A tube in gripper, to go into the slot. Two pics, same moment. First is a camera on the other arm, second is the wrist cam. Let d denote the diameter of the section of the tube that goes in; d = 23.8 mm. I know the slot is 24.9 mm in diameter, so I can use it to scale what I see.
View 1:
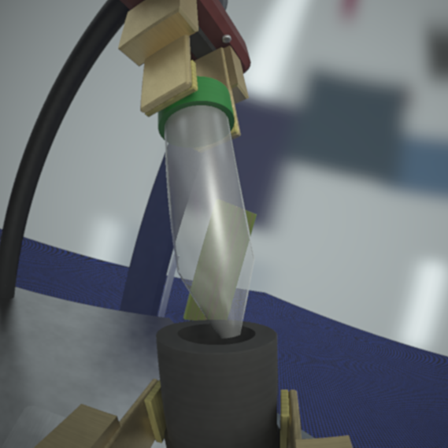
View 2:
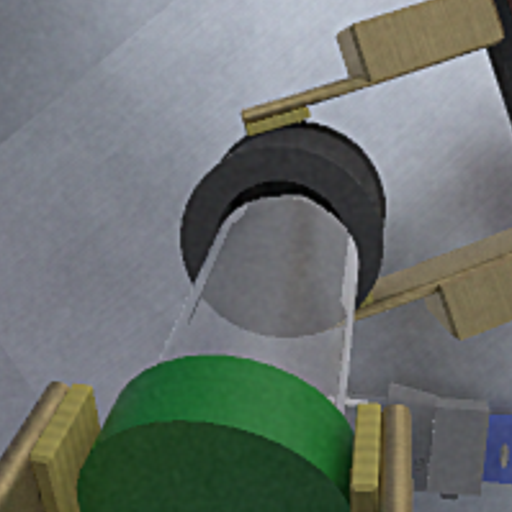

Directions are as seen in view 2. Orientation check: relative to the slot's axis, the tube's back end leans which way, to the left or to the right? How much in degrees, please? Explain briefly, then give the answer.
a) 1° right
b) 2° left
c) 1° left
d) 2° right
Tip at (299, 210)
50 mm back along its center line: (259, 353)
If it were straight, that would be at (273, 275)
The difference has a component of 15.8 px to the left
At about 7.59 px/mm, that's 15.8 / 7.59 = 2.1 mm
Its back end leans asin(2.1 / 50) = 2° that way, so its tip points to the right
So: b
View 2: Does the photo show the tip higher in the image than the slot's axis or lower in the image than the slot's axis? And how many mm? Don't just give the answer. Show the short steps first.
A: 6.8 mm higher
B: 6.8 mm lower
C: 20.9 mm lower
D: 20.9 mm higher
Tip at (299, 210), slot at (280, 244)
Gap along the axis ≈ 0.9 mm
Pushed straight in, it lands at (299, 209)
Its miss has a component of 34.9 px toward the top of the picture
Scale that way ≈ 5.1 px/mm
Offset = 34.9 / 5.1 = 6.8 mm
So: A
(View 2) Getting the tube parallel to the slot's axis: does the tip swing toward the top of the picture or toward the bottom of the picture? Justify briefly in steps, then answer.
Tip at (299, 210)
50 mm back along its center line: (259, 353)
If it were straight, that would be at (273, 275)
The difference has a component of 82.1 px toward the bottom of the picture
At about 6.95 px/mm, that's 82.1 / 6.95 = 11.8 mm
Its back end leans asin(11.8 / 50) = 14° that way, so its tip points toward the top of the picture
So: down
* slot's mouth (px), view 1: (216, 332)
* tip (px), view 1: (230, 336)
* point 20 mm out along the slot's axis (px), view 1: (215, 271)
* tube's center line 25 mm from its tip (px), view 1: (214, 254)
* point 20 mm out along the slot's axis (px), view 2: (269, 268)
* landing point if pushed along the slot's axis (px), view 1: (230, 338)
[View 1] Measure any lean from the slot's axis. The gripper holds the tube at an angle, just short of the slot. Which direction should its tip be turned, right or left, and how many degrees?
Left, 11 degrees
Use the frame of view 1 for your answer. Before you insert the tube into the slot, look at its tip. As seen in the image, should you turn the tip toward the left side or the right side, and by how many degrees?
The left side, 11 degrees
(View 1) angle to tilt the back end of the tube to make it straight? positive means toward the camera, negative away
+9°
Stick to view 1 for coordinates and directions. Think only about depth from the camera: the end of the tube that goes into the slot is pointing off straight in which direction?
Toward the camera
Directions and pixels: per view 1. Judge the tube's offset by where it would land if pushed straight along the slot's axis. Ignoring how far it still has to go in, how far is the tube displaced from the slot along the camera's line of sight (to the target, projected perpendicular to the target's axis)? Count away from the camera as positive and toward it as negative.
-6.5 mm
